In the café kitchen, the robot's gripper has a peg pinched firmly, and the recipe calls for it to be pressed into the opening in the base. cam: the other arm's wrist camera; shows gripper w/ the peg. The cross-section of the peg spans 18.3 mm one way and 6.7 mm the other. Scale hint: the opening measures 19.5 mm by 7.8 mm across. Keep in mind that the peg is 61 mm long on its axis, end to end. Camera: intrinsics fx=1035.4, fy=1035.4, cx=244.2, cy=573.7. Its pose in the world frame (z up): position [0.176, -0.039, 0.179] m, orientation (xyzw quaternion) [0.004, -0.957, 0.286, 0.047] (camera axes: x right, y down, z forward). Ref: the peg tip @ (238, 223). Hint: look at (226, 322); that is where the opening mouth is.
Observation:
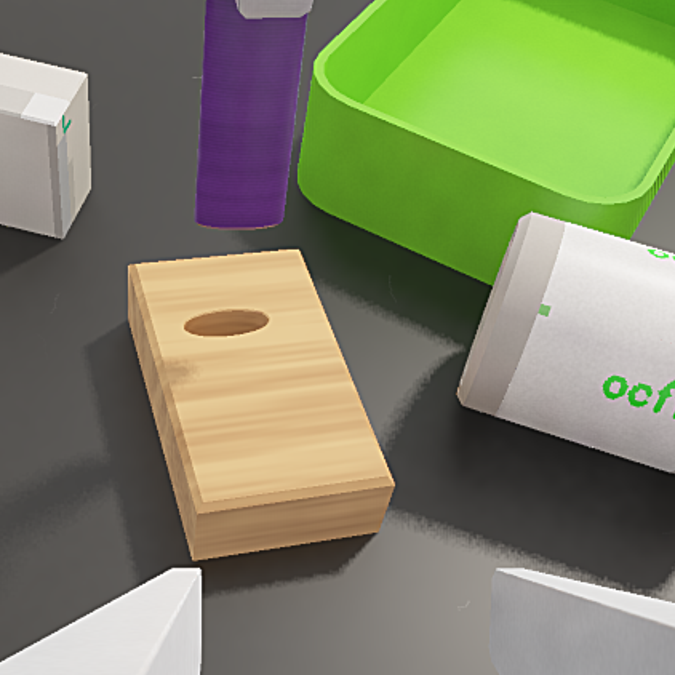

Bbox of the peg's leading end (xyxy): [198, 217, 278, 229]
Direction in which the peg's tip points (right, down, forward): [-0.09, 0.69, 0.72]
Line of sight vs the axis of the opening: 47°
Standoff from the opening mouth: 26.0 mm
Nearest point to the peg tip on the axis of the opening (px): (236, 225)
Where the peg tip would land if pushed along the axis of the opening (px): (228, 320)
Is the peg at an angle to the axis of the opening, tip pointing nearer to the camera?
Yes
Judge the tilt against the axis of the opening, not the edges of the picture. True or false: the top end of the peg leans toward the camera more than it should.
False
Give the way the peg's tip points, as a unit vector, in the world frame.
[0.00, 0.18, -0.98]
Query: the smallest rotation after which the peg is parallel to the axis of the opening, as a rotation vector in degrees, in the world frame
[-10, 0, 0]
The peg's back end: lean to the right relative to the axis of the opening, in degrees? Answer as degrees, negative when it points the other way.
-1
